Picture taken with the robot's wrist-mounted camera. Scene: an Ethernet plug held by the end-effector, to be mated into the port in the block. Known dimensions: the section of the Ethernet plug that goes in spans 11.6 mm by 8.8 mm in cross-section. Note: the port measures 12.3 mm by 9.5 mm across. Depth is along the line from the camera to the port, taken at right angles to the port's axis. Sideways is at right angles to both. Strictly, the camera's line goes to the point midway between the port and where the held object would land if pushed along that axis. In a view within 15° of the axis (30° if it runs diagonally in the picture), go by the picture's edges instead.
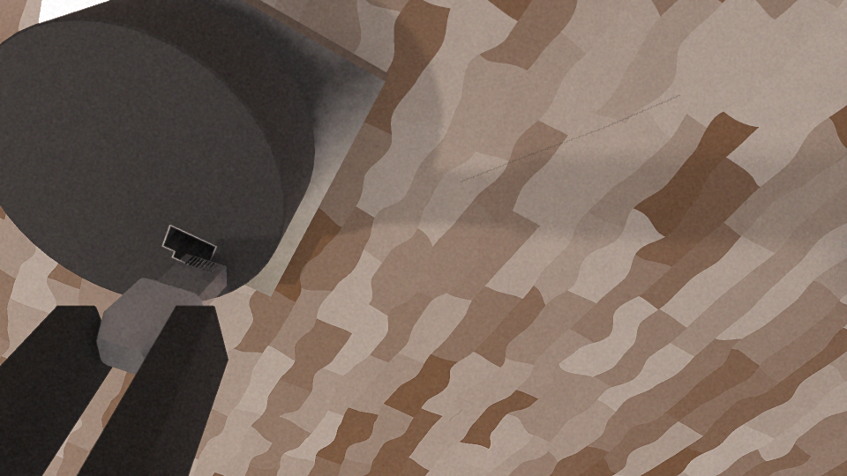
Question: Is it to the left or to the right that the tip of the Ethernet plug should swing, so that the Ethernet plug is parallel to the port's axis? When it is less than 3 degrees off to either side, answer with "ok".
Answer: left

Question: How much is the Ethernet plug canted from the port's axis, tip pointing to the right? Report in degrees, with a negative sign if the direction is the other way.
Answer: 7

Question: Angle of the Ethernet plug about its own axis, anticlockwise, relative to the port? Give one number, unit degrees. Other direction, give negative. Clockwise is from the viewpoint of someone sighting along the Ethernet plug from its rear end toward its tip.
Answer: 19

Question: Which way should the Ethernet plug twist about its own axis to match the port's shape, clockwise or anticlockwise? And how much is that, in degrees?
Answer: 19 degrees clockwise

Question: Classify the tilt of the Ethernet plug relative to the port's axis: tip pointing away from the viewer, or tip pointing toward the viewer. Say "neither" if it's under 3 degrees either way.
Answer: toward

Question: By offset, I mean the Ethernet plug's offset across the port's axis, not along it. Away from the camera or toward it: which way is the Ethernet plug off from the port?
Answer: away

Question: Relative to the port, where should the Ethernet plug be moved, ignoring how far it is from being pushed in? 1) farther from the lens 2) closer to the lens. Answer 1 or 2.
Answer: 2
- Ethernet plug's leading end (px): (207, 268)
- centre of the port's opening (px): (189, 246)
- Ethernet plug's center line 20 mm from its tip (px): (160, 317)
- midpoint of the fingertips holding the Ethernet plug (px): (145, 334)
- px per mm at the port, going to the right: 4.0
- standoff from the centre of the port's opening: 1.2 mm
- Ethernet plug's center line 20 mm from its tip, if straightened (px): (174, 317)
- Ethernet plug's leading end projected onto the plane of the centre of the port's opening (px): (209, 266)
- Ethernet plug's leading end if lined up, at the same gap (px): (187, 248)
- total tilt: 10 degrees
